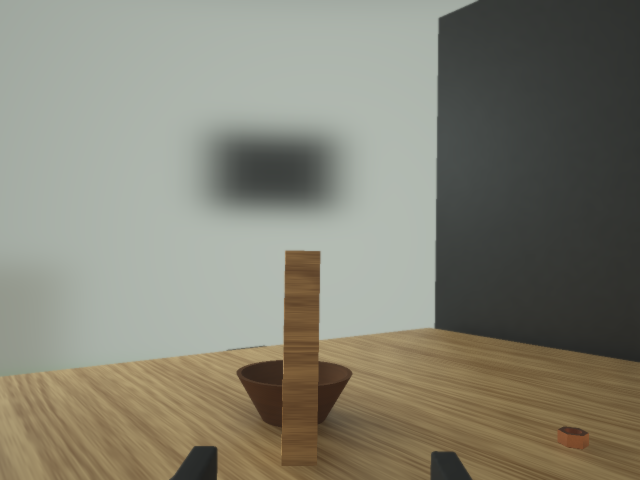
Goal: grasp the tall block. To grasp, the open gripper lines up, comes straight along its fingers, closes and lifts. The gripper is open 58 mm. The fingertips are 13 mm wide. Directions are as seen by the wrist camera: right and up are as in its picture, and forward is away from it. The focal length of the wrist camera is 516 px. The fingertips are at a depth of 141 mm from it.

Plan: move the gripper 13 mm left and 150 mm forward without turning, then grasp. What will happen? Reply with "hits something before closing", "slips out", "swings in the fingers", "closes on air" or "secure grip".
closes on air

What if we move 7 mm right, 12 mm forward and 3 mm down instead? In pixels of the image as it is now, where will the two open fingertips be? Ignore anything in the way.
(248, 465) and (444, 469)

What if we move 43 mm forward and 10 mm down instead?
(241, 447) and (404, 451)
